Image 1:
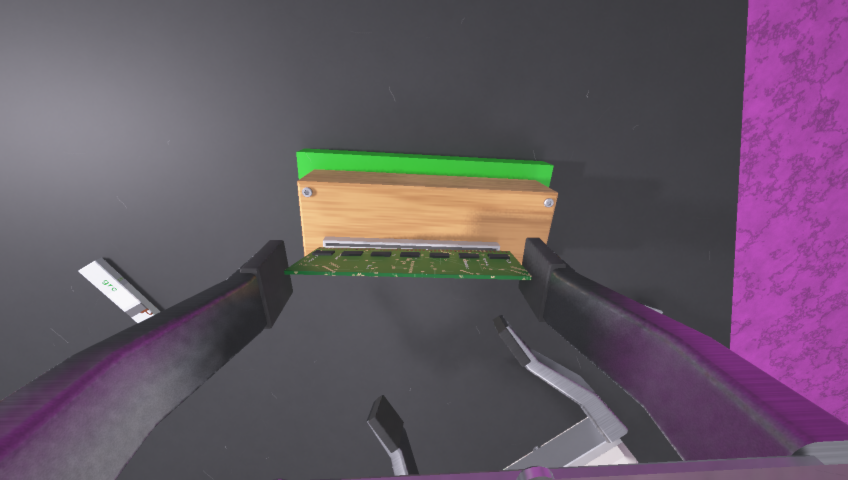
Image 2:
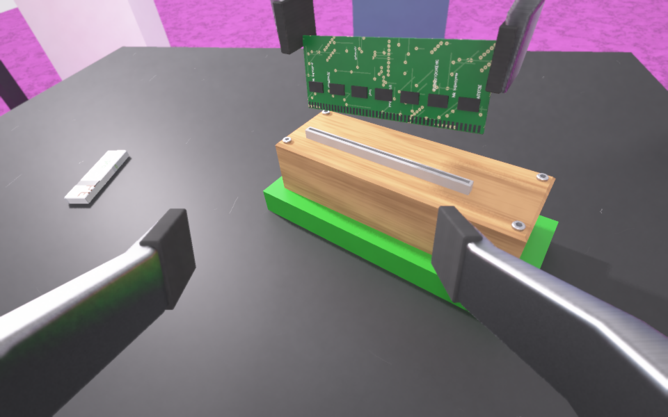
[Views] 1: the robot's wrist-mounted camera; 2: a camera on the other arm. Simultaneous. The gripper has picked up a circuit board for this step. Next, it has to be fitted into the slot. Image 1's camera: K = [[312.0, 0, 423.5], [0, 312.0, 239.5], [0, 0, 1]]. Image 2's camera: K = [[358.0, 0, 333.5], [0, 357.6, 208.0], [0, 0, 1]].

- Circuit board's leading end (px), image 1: [413, 250]
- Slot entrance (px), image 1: [413, 247]
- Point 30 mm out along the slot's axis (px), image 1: [414, 272]
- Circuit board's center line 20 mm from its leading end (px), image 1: [409, 261]
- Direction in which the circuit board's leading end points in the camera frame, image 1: [0.04, -0.23, 0.97]
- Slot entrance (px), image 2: [379, 152]
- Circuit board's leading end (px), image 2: [384, 119]
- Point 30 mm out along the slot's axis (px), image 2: [380, 100]
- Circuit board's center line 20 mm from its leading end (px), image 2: [385, 79]
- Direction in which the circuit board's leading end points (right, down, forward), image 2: [0.05, 0.85, 0.53]
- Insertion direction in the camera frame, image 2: [0.07, 0.72, 0.69]
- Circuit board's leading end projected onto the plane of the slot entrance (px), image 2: [384, 146]
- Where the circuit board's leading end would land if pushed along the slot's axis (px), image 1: [412, 237]
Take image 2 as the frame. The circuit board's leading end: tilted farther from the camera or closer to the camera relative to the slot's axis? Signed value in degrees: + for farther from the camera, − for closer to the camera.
-11
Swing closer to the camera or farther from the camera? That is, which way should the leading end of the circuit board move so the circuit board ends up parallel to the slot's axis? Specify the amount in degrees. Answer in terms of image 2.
11 degrees farther
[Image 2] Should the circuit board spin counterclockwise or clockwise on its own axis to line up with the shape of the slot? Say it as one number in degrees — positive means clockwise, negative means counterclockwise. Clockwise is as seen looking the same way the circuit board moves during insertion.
+3
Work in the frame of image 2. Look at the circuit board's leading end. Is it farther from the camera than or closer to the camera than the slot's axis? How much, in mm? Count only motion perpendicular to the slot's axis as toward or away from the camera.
5.4 mm farther
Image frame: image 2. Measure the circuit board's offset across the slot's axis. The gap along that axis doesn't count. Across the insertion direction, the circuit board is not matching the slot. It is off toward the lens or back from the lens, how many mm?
Back from the lens, 5.4 mm.
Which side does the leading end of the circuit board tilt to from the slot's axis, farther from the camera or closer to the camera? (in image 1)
Farther
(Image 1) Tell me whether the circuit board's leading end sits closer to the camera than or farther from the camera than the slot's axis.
Closer
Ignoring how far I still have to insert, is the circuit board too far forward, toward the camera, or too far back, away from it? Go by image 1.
It's too far forward.
